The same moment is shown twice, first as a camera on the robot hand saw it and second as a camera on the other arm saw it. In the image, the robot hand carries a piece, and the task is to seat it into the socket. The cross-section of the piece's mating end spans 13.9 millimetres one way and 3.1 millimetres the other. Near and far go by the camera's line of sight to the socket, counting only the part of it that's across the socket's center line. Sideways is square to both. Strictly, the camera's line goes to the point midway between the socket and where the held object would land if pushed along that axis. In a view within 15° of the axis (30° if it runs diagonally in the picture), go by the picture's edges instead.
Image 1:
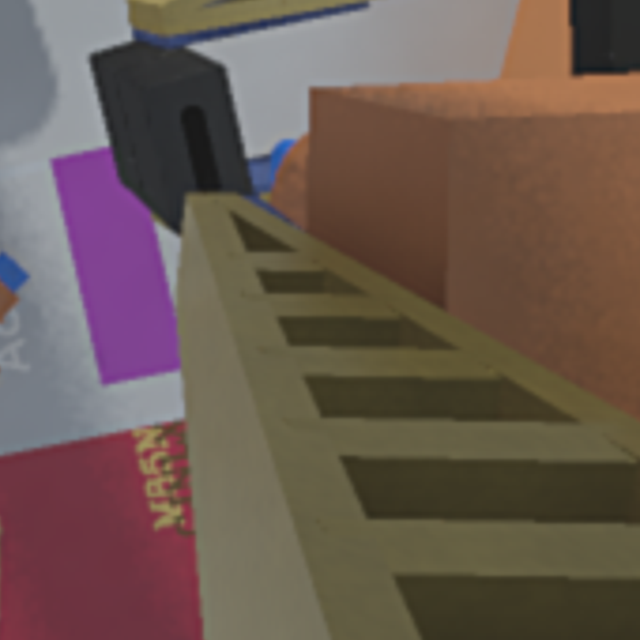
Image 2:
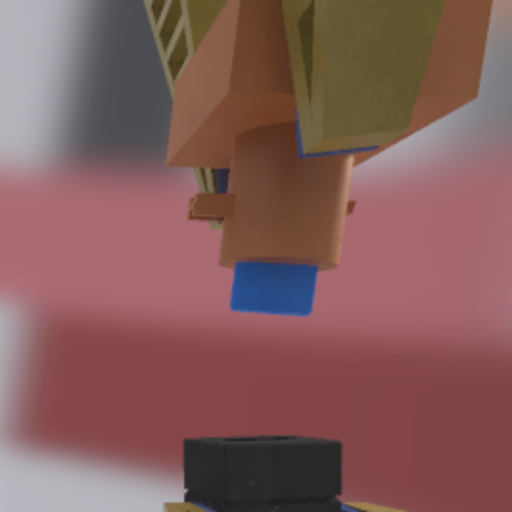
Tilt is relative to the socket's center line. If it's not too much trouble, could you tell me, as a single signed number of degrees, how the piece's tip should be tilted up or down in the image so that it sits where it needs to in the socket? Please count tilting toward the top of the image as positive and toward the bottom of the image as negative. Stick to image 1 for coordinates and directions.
+7°
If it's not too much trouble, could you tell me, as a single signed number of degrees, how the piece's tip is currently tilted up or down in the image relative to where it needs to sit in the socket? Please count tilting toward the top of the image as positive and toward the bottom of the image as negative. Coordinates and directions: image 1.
-7°
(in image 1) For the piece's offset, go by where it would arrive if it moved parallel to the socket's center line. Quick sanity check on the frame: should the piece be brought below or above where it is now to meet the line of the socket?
Below
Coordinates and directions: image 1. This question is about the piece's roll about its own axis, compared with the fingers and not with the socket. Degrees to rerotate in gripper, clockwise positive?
+3°
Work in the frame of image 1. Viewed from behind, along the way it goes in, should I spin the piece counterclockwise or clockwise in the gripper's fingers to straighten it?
clockwise
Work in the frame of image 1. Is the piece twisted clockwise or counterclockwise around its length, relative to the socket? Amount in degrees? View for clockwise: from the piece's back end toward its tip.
Clockwise, 15 degrees
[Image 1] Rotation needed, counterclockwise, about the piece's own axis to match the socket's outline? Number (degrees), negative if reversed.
15
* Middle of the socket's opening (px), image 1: (201, 151)
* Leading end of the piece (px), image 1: (284, 196)
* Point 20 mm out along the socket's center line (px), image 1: (271, 201)
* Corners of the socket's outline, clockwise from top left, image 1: (178, 109), (202, 102), (223, 193), (199, 200)
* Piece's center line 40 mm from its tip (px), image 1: (554, 312)
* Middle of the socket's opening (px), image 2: (259, 439)
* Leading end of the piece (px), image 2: (269, 312)
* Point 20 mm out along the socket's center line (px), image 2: (259, 331)
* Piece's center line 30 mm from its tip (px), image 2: (292, 147)
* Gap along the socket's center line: 23.5 mm
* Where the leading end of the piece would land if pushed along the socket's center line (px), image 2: (269, 439)
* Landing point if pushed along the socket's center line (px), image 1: (198, 138)
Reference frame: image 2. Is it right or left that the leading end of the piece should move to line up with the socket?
Left
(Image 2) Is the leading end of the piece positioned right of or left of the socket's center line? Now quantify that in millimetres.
Right, 1.6 mm
